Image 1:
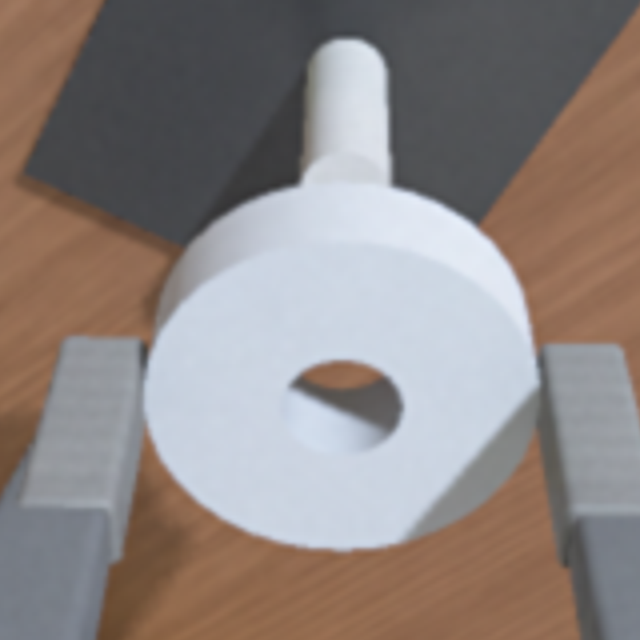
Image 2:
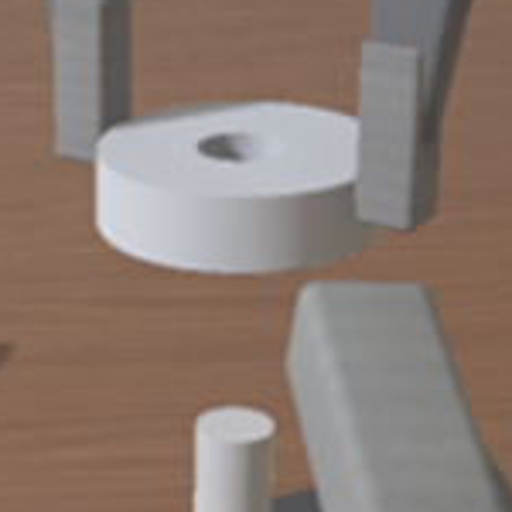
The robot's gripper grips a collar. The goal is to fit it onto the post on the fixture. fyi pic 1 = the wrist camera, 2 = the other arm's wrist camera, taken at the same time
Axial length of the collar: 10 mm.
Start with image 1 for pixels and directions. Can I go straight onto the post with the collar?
Yes. It's lined up and straight, so slide it straight on.
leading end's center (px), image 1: [342, 343]
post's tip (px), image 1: [345, 191]
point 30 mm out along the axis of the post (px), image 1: [344, 348]
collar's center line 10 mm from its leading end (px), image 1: [342, 407]
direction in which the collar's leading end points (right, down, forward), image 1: [-0.01, -0.61, 0.79]
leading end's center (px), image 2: [239, 220]
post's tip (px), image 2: [234, 424]
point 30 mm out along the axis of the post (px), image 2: [239, 217]
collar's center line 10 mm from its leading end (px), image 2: [240, 147]
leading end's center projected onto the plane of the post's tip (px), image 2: [235, 425]
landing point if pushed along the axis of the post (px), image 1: [344, 190]
